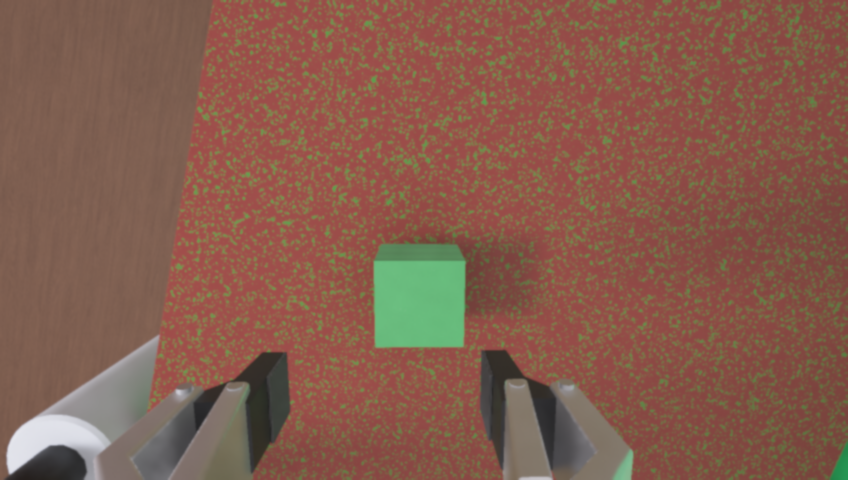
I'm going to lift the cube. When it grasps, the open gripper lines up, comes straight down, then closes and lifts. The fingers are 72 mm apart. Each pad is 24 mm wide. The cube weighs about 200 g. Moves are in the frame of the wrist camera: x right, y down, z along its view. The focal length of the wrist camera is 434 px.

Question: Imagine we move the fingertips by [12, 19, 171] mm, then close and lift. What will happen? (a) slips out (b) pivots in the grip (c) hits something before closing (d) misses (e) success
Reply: e

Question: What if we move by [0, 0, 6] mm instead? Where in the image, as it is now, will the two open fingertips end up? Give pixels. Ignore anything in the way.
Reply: [293, 376] and [477, 374]

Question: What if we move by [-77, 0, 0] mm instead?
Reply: [84, 381] and [277, 379]
